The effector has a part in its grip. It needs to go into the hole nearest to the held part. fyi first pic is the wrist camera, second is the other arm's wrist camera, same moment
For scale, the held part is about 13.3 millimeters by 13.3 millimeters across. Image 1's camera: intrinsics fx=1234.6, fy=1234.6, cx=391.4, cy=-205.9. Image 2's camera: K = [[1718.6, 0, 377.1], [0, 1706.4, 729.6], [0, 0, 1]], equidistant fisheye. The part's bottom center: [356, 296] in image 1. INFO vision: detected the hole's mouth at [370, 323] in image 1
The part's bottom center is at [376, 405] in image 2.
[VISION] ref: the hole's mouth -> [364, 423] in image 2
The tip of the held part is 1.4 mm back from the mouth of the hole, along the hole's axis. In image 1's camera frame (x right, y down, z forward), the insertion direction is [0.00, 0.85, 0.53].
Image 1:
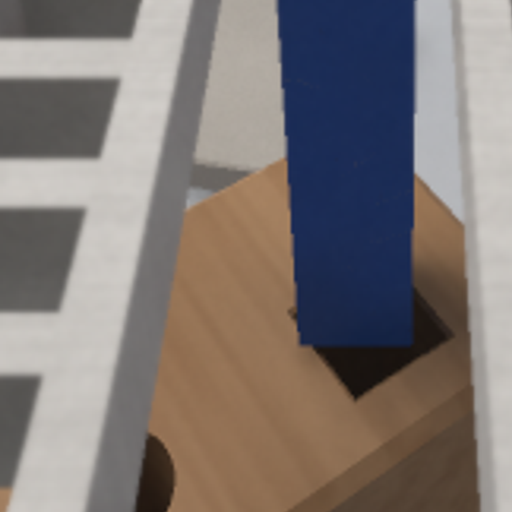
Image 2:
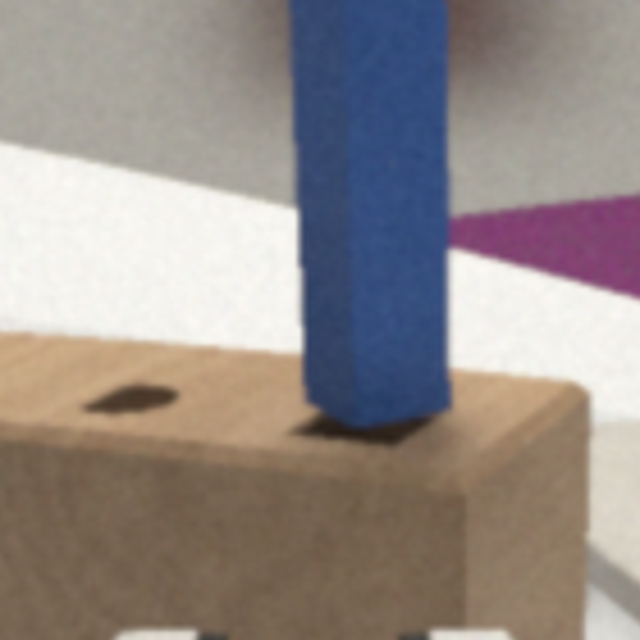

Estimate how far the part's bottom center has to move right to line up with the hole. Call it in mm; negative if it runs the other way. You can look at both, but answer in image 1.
1.6
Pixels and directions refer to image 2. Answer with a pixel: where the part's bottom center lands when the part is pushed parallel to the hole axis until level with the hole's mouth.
[376, 416]
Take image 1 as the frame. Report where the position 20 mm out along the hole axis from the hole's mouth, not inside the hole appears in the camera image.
[368, 213]
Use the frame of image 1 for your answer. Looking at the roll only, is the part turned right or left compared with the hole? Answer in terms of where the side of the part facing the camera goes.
Left
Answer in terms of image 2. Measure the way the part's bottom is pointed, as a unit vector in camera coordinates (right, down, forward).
[0.02, 0.89, 0.46]
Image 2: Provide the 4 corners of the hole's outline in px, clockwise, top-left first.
[289, 433], [338, 403], [437, 414], [392, 445]
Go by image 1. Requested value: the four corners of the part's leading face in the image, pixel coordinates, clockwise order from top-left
[305, 251], [410, 251], [411, 346], [298, 346]
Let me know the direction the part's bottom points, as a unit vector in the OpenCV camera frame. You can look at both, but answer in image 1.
[0.00, 0.85, 0.53]
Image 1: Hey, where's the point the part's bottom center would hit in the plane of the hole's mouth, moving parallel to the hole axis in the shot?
[356, 303]
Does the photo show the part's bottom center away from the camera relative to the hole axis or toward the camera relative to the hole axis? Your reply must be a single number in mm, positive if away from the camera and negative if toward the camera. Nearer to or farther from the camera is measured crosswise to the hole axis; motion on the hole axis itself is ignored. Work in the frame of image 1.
2.8
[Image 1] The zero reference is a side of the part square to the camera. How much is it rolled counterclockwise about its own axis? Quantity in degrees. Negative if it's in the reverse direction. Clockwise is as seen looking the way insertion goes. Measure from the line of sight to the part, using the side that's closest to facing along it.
-3
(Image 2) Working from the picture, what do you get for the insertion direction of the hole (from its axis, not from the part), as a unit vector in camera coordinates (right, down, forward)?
[0.02, 0.89, 0.46]
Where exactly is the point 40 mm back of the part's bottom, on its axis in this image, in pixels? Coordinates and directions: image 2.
[368, 83]
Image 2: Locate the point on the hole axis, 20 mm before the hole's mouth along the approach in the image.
[360, 263]
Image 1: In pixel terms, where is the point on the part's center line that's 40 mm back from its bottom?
[350, 56]
